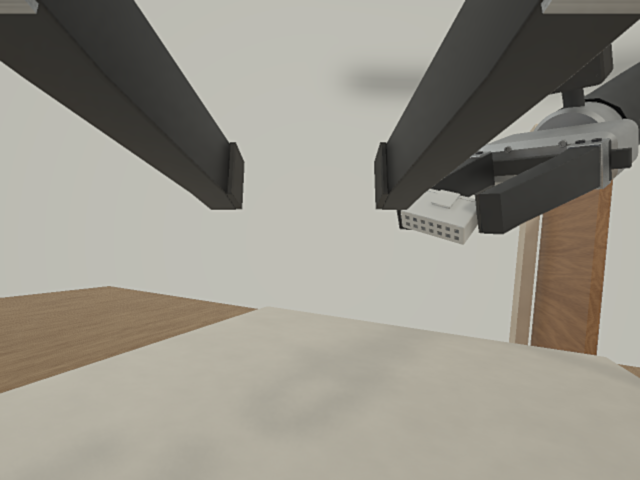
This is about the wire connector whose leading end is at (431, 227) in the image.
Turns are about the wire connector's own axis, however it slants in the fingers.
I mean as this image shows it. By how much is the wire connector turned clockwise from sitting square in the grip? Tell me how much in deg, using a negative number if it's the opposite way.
+16
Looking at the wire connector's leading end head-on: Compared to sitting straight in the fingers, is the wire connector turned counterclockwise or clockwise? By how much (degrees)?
Clockwise, 16°
